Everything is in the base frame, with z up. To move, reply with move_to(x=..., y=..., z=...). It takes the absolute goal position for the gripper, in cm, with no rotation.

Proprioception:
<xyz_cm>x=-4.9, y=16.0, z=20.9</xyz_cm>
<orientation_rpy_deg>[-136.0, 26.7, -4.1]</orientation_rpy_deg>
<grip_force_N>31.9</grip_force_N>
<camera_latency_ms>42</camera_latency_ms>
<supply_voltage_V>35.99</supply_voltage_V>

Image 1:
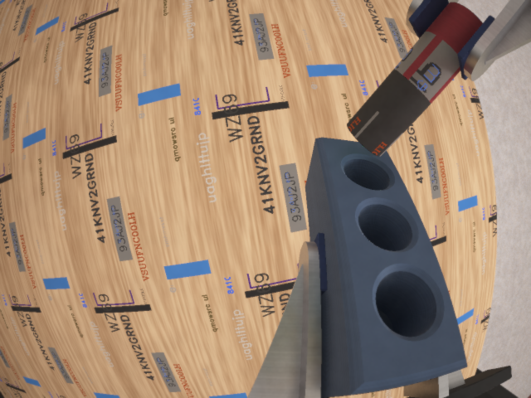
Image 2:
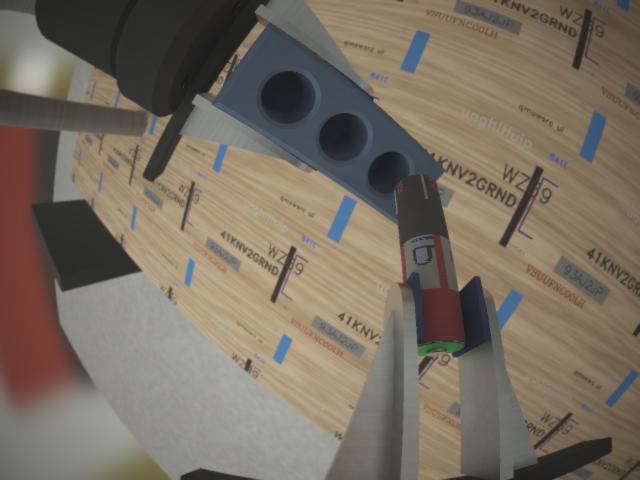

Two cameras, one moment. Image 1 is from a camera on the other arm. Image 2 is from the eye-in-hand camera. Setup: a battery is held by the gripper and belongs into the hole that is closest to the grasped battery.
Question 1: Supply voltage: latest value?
35.99 V
